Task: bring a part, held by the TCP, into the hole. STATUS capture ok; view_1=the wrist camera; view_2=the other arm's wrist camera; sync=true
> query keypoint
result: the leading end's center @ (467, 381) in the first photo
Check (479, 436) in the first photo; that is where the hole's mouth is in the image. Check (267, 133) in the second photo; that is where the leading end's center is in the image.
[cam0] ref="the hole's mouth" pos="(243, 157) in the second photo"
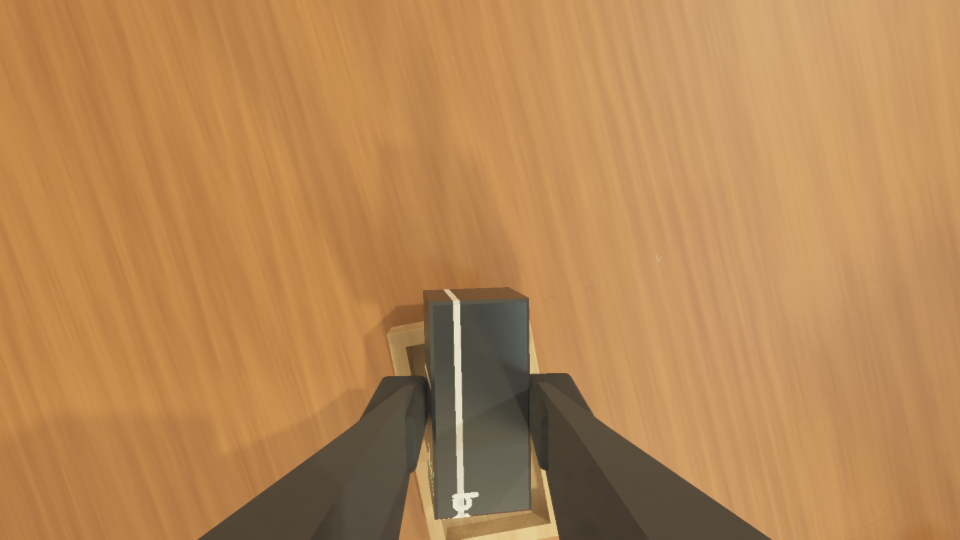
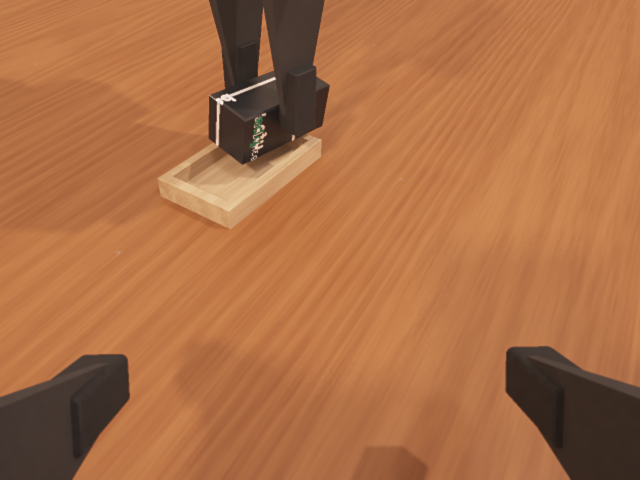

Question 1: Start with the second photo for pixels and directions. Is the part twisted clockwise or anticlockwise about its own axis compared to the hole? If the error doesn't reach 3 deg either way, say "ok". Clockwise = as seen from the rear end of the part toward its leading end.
clockwise
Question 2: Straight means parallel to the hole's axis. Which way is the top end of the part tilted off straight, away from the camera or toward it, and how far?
Toward the camera, 6 degrees
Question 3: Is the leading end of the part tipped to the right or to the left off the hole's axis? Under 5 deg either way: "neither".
left
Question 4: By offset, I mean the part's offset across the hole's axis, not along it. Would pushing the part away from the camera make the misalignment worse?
Yes
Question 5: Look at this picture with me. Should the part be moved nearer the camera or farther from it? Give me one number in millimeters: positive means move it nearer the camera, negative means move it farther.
+13 mm
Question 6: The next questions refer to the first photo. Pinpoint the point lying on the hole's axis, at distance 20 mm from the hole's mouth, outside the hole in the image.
(480, 473)
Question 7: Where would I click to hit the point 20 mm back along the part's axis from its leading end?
(480, 406)
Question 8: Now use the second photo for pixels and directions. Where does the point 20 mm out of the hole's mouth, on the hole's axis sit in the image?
(240, 114)
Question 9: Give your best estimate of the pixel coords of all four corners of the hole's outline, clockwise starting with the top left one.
(172, 176), (257, 121), (308, 140), (227, 201)
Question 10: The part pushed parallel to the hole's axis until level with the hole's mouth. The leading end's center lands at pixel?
(267, 140)
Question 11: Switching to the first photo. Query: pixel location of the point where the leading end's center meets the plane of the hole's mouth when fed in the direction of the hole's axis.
(467, 376)
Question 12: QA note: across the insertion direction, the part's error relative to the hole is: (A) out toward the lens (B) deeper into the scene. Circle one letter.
A
